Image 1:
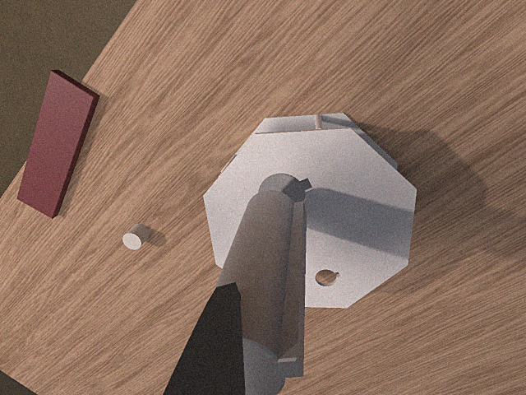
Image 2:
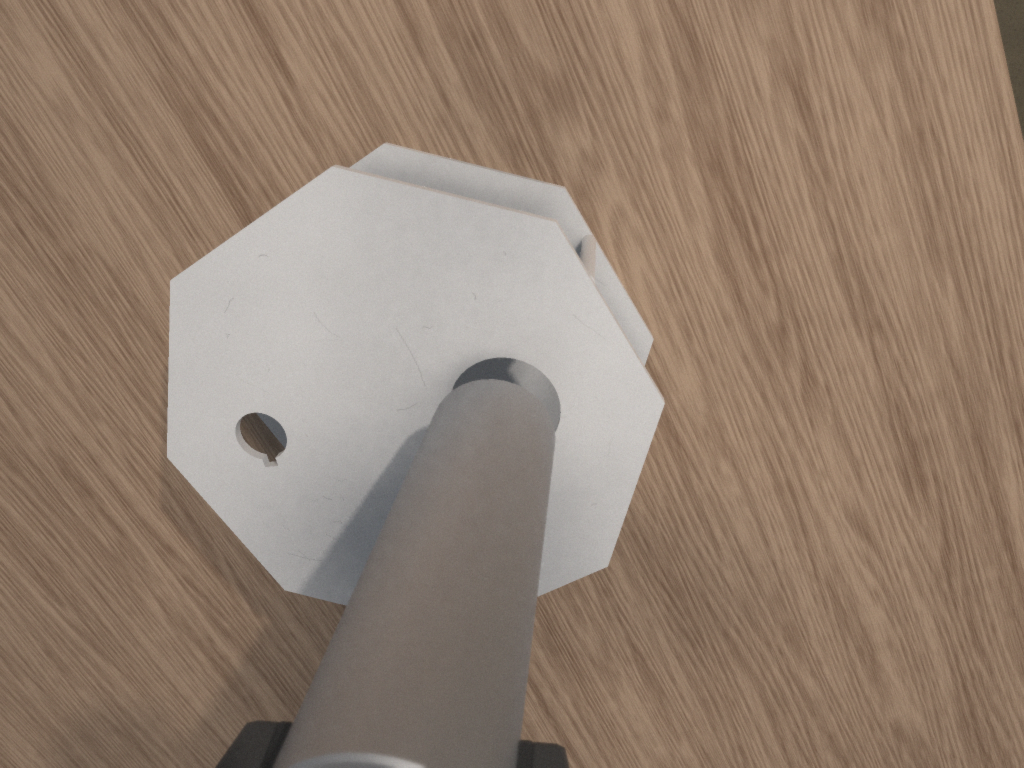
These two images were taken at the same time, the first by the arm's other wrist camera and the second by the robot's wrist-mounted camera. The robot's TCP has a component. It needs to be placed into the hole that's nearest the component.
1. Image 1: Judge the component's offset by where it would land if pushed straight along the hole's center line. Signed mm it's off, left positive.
4 mm
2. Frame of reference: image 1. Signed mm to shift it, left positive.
-4 mm
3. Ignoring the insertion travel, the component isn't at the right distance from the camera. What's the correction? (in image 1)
Bring it closer to the camera.
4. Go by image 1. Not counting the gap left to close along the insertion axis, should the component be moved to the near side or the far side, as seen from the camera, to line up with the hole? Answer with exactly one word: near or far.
near
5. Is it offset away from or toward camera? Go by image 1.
Away
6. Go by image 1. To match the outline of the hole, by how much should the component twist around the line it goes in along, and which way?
Anticlockwise, 11.5°.
